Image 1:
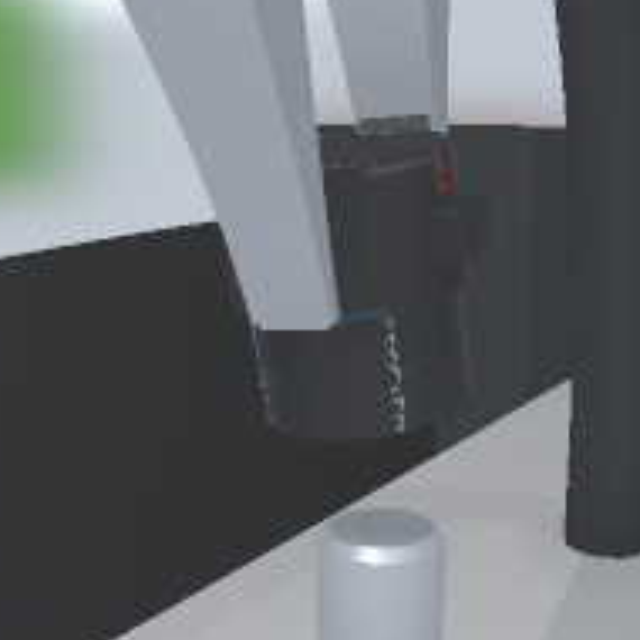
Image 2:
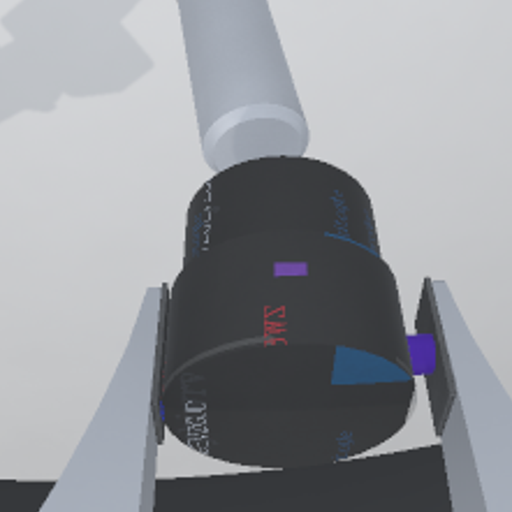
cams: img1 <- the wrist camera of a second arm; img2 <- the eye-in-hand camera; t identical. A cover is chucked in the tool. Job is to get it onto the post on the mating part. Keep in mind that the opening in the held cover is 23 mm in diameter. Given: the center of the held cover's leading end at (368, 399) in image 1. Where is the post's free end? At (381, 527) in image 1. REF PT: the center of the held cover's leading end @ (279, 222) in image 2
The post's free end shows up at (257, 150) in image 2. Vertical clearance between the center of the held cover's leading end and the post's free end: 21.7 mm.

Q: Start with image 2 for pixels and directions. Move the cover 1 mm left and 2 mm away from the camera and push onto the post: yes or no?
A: No. Swing the cover's back end 8° right and 5° away from the camera, pivoting on its leading end. Then make that move, and slide it straight on.
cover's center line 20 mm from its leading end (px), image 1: (351, 281)
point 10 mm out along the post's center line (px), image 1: (381, 470)
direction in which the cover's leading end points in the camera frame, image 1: [0.17, 0.88, 0.45]
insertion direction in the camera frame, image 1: [0.04, 0.93, 0.36]
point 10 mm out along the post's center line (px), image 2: (266, 186)
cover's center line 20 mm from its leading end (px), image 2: (284, 307)
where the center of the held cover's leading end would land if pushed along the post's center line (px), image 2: (259, 141)
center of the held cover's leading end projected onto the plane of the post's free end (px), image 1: (368, 524)

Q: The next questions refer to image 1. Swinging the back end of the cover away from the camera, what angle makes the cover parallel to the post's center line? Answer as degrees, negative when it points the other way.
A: 6
